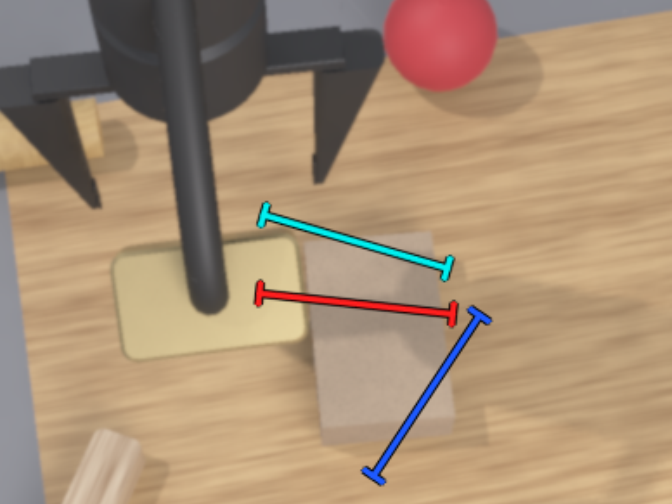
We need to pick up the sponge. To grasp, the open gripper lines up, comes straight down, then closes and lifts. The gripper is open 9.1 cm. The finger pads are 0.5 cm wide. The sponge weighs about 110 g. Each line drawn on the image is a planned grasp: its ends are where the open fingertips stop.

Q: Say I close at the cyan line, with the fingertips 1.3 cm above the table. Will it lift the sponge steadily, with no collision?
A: No.
